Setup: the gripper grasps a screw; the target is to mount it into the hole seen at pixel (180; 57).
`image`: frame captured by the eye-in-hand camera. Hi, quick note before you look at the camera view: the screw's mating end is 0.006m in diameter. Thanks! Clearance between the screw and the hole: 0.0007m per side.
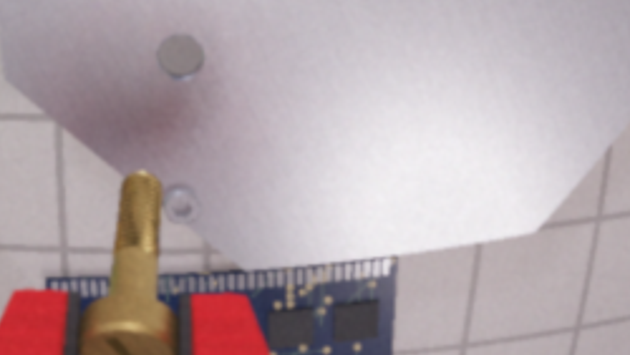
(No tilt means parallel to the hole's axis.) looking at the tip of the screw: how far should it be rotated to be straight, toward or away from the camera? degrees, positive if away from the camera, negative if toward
+19°
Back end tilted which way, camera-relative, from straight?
Away from the camera.
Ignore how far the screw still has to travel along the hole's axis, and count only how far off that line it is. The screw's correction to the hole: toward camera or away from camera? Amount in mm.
Toward camera, 11.9 mm.
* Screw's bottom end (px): [141, 186]
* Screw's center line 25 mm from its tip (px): [129, 326]
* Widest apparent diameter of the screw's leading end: 42 px
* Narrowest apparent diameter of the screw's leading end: 30 px
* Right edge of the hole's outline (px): [202, 58]
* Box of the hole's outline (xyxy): [158, 36, 202, 78]
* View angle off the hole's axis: 14°
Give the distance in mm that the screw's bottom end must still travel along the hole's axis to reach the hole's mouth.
Unclear when looking along the axis: roughly 21 to 35 mm. A side view would help.
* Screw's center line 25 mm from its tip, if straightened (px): [132, 273]
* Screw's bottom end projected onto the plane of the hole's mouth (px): [148, 122]
